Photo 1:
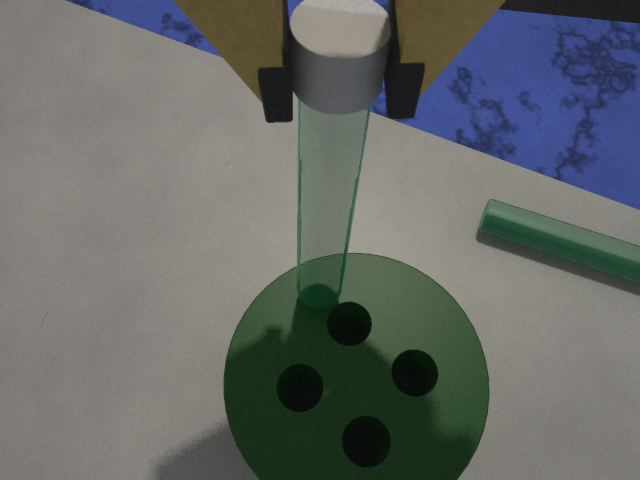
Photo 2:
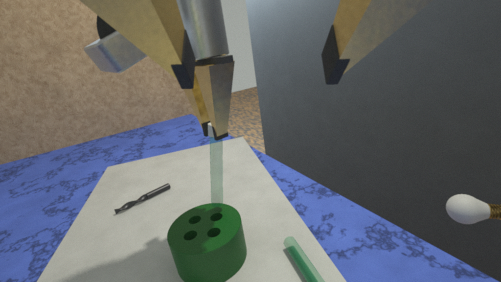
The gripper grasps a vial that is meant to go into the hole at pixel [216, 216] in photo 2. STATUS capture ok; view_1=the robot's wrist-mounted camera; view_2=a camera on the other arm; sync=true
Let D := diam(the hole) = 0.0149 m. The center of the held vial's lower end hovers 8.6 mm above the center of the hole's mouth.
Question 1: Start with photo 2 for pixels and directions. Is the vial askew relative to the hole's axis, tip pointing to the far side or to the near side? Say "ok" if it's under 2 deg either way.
ok

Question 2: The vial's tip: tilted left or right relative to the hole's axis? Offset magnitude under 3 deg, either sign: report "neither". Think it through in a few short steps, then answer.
Tip at [217, 204]
50 mm back along its center line: [216, 166]
If it were straight, that would be at [209, 167]
The difference has a component of 7.7 px right
At about 0.88 px/mm, that's 7.7 / 0.88 = 8.8 mm
Its tail end leans asin(8.8 / 50) = 10° that way, so its tip points left
=> left

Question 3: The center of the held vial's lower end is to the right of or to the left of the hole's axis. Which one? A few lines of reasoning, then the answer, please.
Tip at [217, 204], hole at [216, 216]
Gap along the axis ≈ 8.6 mm
Pushed straight in, it lands at [218, 209]
Its miss has a component of 3.7 px right
Scale that way ≈ 0.85 px/mm
Offset = 3.7 / 0.85 = 4.4 mm
=> right

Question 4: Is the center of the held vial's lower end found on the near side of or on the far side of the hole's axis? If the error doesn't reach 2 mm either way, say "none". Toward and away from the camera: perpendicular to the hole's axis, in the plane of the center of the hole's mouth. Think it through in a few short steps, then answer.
Photo 2: tip at [217, 204], hole at [216, 216]
Photo 1: tip at [319, 289], hole at [349, 323]
Let g be the gap along the axis, d the offset away from photo 2's camera, and s the offset to the right in photo 2
s ≈ 4.3 mm
In photo 2 it looks 14.4 mm out along the axis: 0.8 g + 0.59 d - 0.01 s = 14.4
In photo 1 it looks -10.9 mm across the axis (right is positive): -0.96 d + 0.28 s = -10.9
Solving: g = 8.8 mm, d = 12.6 mm
=> far side
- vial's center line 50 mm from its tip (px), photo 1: [326, 198]
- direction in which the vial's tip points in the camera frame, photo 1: [-0.04, 0.52, 0.85]
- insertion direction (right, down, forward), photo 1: [0.02, 0.37, 0.93]
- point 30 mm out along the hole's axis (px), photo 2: [211, 195]
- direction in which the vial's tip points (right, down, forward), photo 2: [-0.03, 0.95, 0.32]
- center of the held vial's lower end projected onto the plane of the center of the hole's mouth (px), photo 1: [319, 296]

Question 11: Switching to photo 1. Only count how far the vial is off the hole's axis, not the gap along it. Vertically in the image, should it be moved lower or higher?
Lower
